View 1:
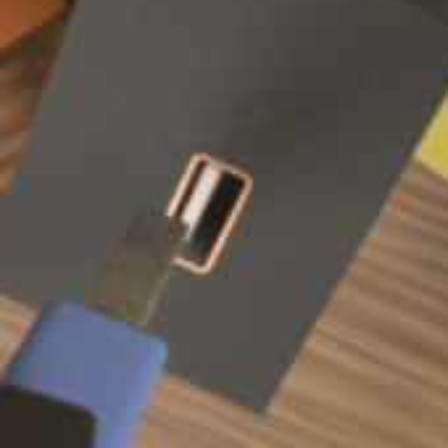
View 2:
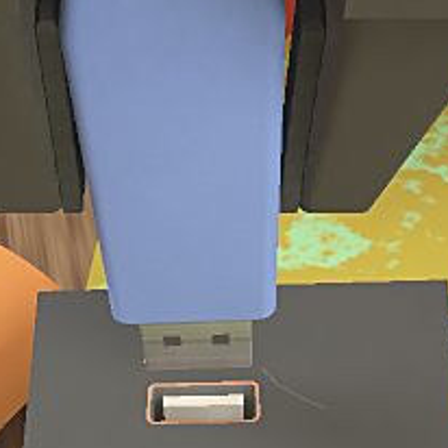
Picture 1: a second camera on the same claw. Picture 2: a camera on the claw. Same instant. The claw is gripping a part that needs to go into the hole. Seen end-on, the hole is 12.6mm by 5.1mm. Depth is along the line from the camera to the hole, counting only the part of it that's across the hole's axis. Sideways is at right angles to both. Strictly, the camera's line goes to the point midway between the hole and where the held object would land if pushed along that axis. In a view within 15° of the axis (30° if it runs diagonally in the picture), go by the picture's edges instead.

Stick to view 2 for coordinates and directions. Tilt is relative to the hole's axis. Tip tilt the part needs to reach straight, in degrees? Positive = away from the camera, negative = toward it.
-2°
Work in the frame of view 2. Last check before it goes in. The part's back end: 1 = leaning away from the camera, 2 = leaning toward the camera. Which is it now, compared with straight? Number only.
2
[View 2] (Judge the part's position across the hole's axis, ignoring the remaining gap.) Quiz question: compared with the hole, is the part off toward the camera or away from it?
Away from it
